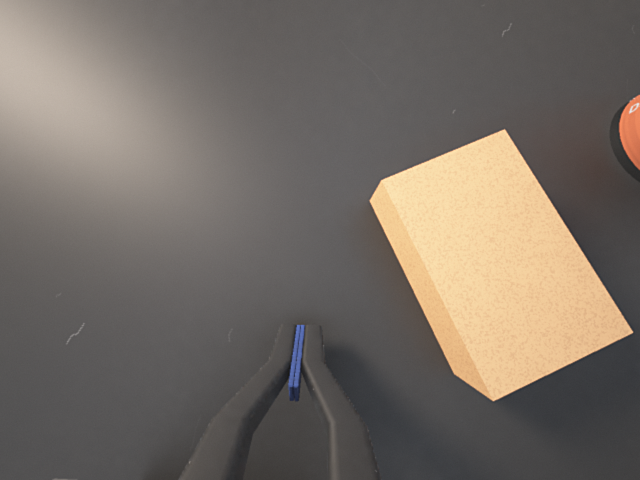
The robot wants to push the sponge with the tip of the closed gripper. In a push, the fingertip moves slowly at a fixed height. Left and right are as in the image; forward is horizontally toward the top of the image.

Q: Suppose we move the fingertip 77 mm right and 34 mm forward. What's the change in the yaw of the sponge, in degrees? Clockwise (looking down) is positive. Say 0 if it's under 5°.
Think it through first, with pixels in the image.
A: The push goes from (301, 331) to (447, 264).
In the image, it goes mostly right.
The center of mass is at (478, 255). Projected to the push's height, it's at (469, 256).
The push's line passes through the center of mass.
Pushing right, through the center of mass, slides it with almost no turn.
Answer: 0
